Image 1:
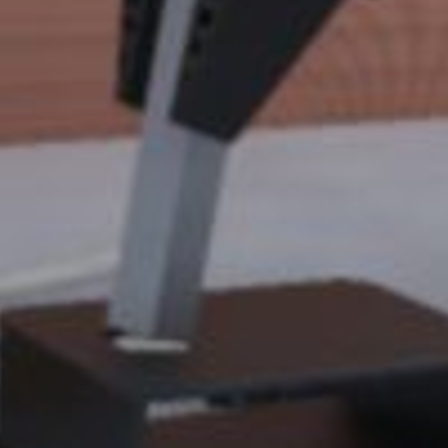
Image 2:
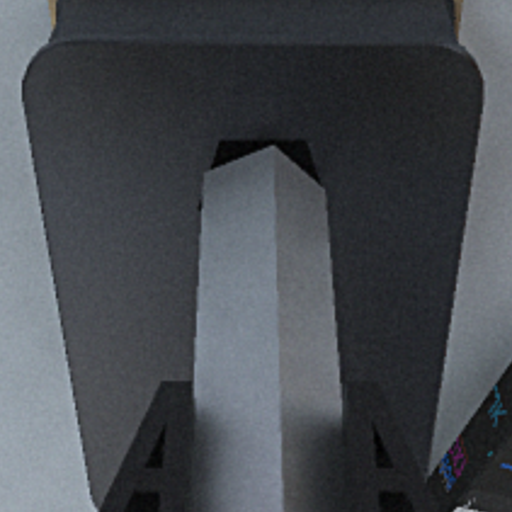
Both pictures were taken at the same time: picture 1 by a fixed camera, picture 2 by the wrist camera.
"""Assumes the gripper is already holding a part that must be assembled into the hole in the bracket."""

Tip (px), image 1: (147, 332)
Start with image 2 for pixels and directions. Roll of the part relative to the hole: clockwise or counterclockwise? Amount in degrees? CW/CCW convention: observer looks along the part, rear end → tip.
25.5° counterclockwise
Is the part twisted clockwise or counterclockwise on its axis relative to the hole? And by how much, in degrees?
25.5° counterclockwise
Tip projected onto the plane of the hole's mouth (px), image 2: (261, 188)
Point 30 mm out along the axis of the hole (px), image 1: (158, 185)
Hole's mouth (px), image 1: (148, 338)
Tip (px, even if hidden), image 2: (261, 193)
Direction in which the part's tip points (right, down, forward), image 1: [-0.20, 0.96, 0.19]
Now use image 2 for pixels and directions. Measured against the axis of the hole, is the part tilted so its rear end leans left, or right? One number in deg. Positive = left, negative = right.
-0.9
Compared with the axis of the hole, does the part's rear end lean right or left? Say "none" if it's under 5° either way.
none
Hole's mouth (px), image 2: (263, 190)
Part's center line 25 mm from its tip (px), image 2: (263, 326)
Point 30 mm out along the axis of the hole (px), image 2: (262, 325)
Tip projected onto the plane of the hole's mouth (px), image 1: (147, 338)
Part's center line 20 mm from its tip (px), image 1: (166, 231)
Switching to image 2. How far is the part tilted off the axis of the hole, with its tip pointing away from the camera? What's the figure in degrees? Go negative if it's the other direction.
-8.4
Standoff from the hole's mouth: 1.2 mm
